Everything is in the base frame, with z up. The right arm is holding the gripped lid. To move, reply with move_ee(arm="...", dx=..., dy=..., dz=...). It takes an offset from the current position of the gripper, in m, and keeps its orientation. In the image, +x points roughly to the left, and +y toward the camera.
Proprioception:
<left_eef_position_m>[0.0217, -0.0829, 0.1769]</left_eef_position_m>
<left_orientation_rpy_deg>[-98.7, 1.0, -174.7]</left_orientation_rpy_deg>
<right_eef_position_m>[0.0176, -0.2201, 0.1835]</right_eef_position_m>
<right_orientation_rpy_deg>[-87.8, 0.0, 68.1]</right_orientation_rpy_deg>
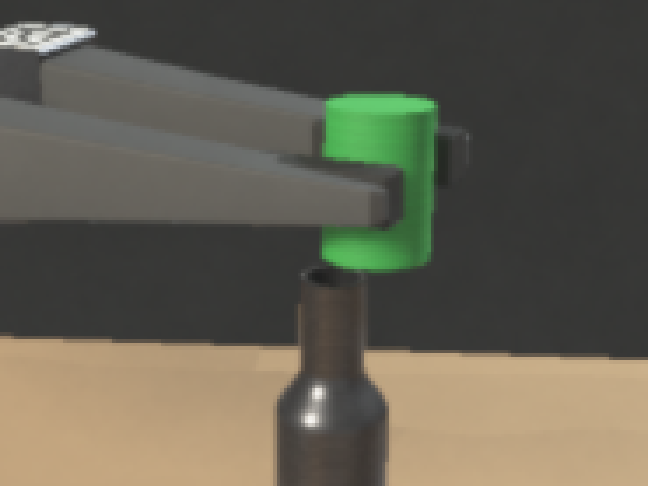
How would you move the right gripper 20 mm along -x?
move_ee(arm="right", dx=-0.0200, dy=0.0000, dz=0.0000)
